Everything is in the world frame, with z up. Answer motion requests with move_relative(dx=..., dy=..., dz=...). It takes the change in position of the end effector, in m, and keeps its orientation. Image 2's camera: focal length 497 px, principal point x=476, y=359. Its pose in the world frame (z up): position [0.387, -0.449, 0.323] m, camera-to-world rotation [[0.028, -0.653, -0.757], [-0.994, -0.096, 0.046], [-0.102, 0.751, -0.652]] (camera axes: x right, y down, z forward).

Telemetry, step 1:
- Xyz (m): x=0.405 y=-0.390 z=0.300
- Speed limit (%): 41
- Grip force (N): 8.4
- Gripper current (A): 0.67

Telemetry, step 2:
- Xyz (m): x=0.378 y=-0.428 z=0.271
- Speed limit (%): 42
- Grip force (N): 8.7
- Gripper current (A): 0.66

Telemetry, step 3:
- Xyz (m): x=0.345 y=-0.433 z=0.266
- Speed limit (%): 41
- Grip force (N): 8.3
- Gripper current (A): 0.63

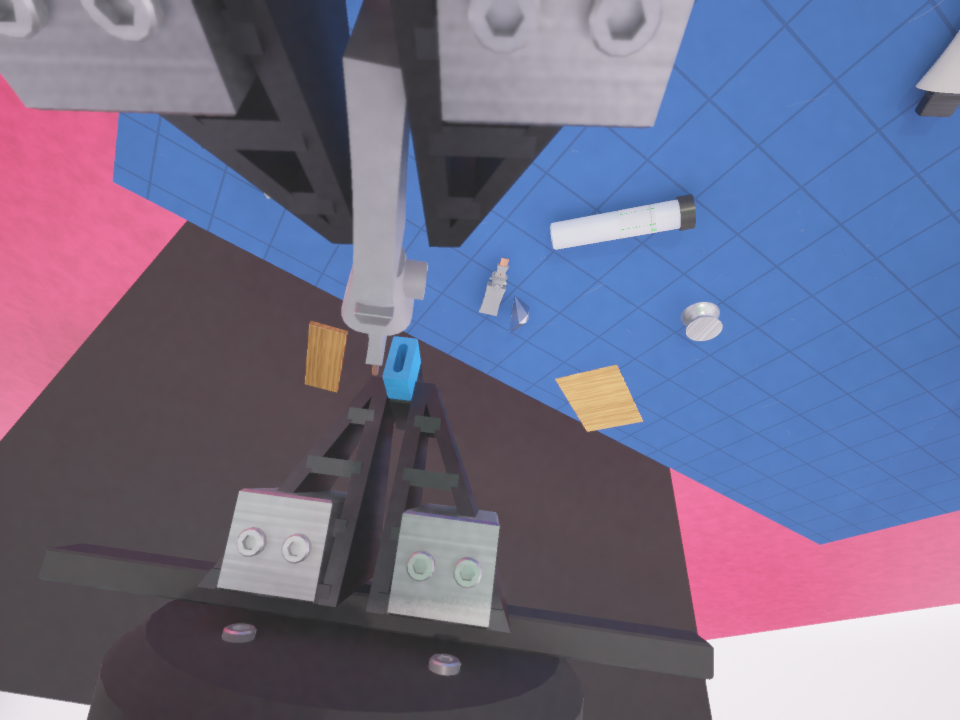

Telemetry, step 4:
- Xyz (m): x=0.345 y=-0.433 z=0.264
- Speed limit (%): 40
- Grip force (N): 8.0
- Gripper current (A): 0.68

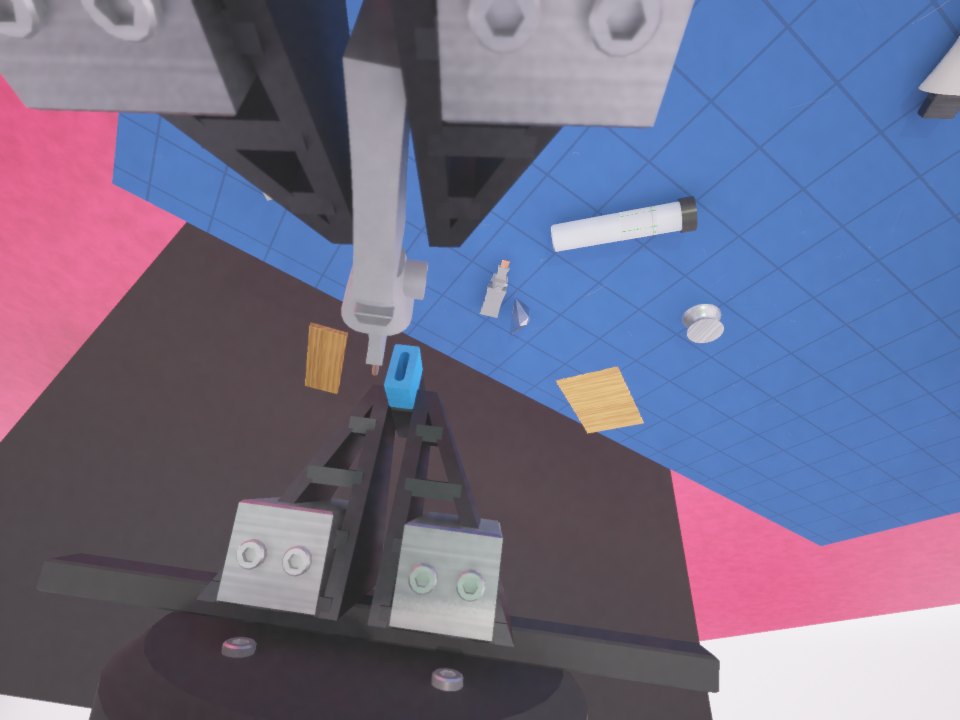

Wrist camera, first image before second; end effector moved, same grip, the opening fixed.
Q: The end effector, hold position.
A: move_relative(dx=0.000, dy=0.000, dz=0.000)

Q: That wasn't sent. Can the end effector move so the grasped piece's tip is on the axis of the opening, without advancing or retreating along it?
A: move_relative(dx=0.000, dy=-0.005, dz=-0.001)
